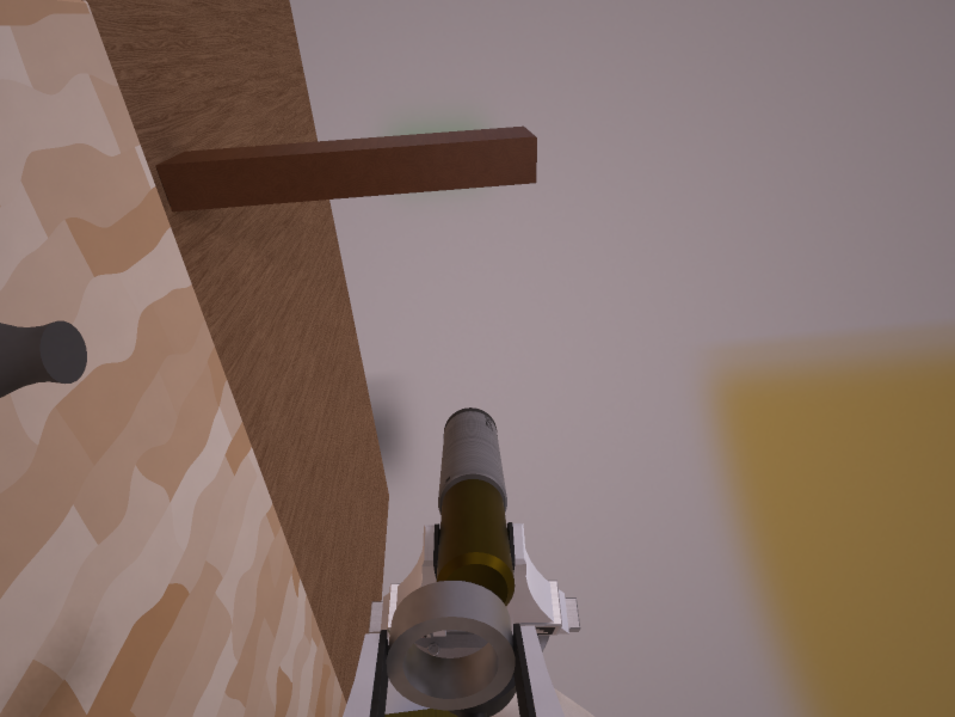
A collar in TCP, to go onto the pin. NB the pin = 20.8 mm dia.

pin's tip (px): [475, 592]
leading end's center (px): [451, 626]
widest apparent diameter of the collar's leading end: 119 px
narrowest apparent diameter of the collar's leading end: 89 px
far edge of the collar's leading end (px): [451, 669]
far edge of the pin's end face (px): [475, 619]
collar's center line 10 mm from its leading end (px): [450, 662]
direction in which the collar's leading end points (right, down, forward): [-0.04, -0.36, 0.93]
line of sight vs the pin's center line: 39 degrees
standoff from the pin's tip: 7.1 mm
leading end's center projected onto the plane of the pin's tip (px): [451, 605]

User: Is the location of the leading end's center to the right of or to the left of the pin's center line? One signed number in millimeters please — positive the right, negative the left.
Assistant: -6.1

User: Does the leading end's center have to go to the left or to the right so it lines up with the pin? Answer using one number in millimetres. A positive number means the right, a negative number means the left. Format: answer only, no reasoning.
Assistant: +6.1

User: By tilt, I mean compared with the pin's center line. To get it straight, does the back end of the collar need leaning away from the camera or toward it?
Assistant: Toward the camera

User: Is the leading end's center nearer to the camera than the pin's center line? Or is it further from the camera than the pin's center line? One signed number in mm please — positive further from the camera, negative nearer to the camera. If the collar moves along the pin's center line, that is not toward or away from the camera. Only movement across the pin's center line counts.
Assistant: +4.1

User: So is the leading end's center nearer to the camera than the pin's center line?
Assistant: no
